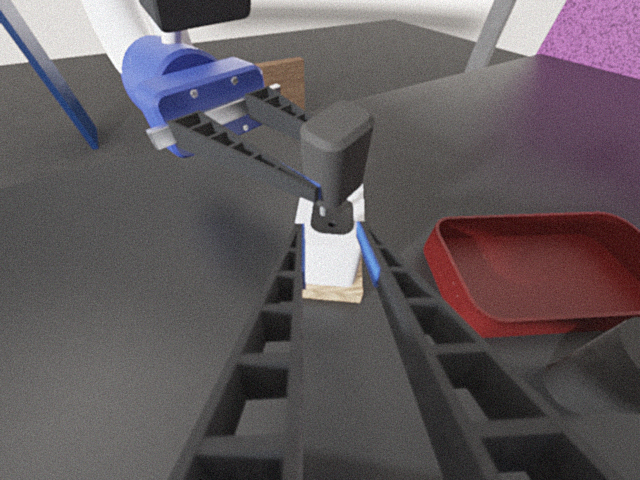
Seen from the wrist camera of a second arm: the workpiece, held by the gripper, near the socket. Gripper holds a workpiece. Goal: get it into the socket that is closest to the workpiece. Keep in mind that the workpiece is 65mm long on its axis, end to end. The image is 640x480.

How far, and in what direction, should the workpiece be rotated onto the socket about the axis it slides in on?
38 degrees counterclockwise
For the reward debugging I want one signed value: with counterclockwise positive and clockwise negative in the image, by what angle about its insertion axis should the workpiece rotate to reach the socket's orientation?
38°
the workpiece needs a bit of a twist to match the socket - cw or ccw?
ccw
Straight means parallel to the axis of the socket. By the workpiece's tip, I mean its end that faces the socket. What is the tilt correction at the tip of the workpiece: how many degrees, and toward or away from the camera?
10° toward the camera
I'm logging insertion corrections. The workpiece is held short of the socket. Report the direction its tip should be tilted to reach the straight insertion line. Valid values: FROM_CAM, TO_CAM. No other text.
TO_CAM
